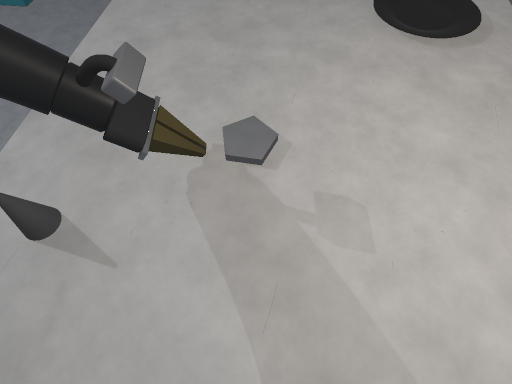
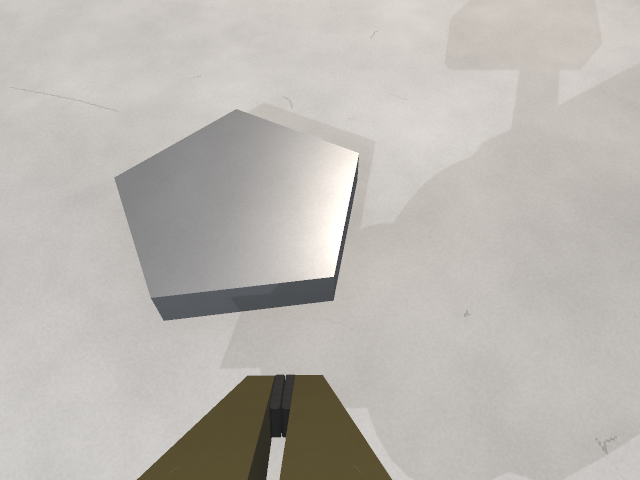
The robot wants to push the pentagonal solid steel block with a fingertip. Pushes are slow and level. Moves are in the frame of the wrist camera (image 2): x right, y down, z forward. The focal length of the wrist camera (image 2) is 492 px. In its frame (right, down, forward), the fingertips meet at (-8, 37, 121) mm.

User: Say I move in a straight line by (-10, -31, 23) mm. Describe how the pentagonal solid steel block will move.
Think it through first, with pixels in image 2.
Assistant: The push goes from (285, 388) to (258, 260).
In image 2, it goes mostly up.
The center of mass is at (242, 208).
The push's line passes through the center of mass.
Pushing up, through the center of mass, slides it with almost no turn.
Answer: It slides along with almost no turn.
